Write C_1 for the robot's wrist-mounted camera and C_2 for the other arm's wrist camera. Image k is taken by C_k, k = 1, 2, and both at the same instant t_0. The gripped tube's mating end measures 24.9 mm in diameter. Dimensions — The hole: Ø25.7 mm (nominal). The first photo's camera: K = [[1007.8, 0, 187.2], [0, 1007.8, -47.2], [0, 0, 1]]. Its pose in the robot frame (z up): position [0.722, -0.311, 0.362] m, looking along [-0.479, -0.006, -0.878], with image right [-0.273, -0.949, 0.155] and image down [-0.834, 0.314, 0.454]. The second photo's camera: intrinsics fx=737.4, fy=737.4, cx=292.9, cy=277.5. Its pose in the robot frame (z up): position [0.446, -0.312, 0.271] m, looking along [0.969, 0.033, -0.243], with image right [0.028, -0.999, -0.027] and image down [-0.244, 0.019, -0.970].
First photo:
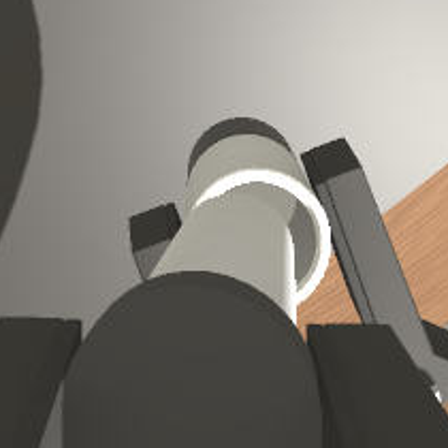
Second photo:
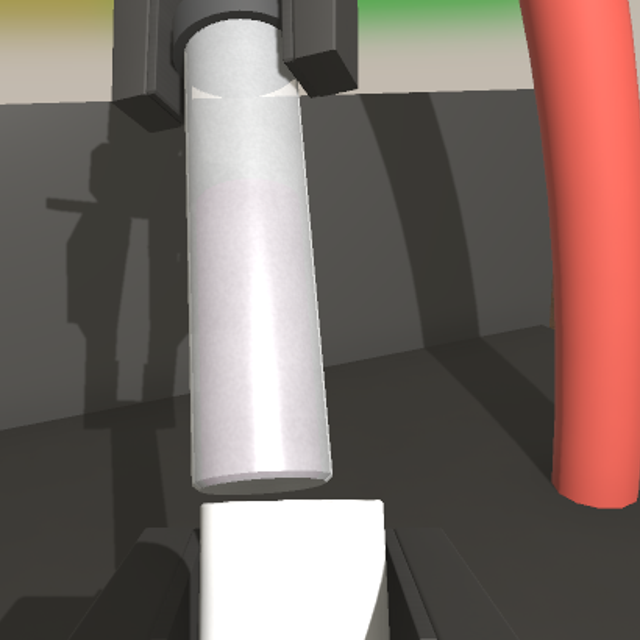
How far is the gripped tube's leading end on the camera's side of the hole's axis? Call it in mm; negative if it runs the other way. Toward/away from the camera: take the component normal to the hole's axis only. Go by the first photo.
-0.5
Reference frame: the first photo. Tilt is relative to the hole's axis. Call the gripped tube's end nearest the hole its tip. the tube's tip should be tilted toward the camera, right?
yes
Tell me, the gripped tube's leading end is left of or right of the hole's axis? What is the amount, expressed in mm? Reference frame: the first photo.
5.1 mm left
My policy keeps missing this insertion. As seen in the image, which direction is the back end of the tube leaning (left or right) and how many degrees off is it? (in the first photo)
Left, 4 degrees
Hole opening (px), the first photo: x=257, y=242
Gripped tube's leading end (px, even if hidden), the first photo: x=235, y=251
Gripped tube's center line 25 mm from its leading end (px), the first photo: x=228, y=276
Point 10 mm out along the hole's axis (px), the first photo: x=260, y=254
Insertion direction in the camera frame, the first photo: [0.01, 0.02, 1.00]
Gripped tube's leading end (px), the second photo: x=262, y=486
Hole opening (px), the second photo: x=291, y=501
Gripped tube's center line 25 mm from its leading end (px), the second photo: x=255, y=350
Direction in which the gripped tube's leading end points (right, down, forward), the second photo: [0.07, 0.92, -0.38]
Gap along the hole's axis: 2.6 mm
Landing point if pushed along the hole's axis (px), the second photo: x=263, y=502
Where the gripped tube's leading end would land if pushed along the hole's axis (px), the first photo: x=234, y=248
